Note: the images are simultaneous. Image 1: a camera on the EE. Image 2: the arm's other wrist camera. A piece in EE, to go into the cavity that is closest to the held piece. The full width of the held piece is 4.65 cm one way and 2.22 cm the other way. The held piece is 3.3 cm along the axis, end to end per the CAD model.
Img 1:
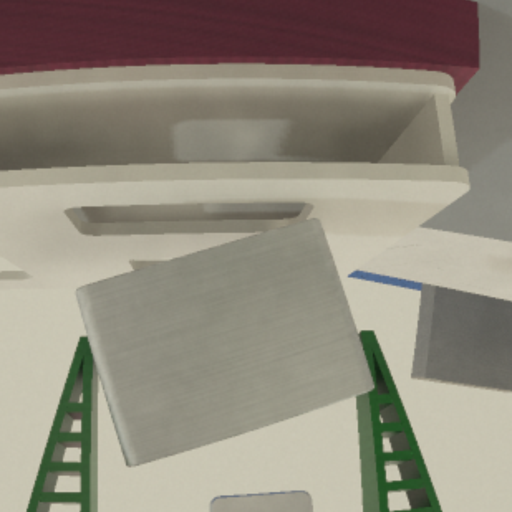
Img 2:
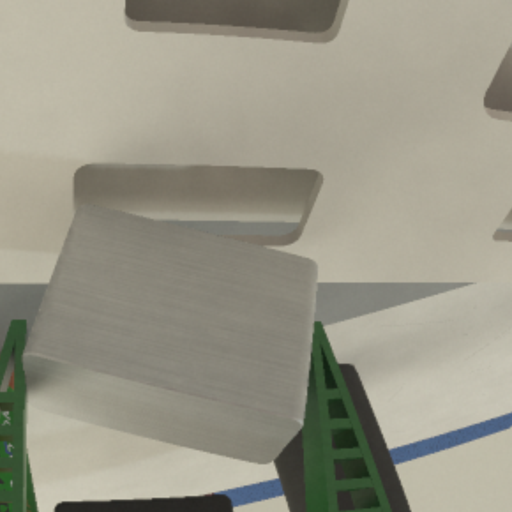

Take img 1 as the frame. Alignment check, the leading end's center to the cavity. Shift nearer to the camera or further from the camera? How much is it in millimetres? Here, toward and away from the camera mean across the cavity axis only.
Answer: 5.5 mm further
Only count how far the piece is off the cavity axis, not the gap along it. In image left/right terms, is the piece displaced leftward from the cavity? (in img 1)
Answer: No
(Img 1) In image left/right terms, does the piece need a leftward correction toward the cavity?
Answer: Yes
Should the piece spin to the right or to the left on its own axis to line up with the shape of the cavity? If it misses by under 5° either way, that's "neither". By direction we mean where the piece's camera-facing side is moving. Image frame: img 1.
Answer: neither
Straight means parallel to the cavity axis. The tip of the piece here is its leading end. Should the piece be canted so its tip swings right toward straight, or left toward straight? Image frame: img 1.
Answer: Right
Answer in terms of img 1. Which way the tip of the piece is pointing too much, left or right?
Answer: It points too much to the left.
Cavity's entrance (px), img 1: (189, 220)
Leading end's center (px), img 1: (197, 262)
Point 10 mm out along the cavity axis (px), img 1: (190, 267)
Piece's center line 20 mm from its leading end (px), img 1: (228, 361)
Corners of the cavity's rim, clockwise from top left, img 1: (60, 207), (317, 202), (297, 231), (82, 236)
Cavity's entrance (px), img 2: (196, 208)
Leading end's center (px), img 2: (190, 265)
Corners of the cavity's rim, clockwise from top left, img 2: (73, 163), (328, 170), (296, 246), (73, 244)
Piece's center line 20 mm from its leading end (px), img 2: (170, 352)
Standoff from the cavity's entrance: 10.0 mm
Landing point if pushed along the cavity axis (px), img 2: (185, 225)
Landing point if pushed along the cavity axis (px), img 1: (196, 212)
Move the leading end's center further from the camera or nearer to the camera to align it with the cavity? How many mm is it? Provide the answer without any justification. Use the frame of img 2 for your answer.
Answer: 5.1 mm nearer
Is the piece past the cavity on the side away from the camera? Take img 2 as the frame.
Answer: Yes
